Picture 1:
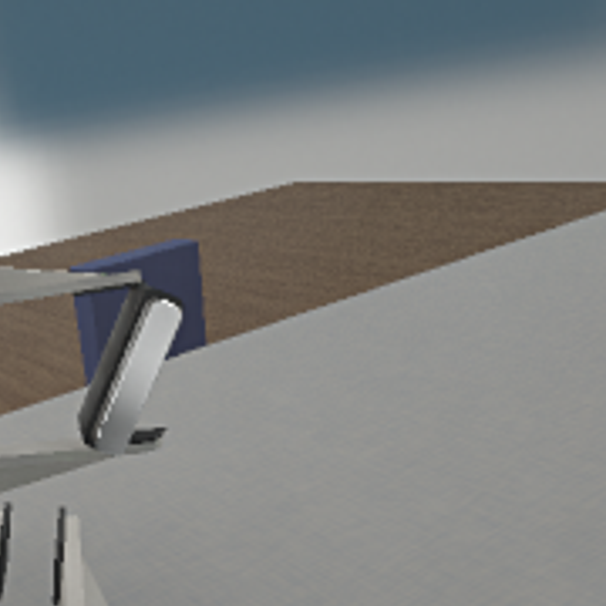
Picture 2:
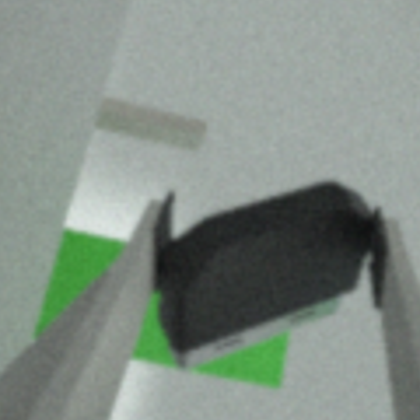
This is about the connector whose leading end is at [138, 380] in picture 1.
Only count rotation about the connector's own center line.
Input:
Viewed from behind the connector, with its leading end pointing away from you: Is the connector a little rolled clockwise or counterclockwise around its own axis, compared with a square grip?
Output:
Counterclockwise
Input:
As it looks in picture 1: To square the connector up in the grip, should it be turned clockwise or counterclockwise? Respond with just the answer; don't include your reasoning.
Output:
Counterclockwise
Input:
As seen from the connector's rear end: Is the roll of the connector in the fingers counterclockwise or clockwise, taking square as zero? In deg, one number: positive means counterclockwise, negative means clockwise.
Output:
31
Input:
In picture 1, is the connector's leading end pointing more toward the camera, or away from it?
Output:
Toward
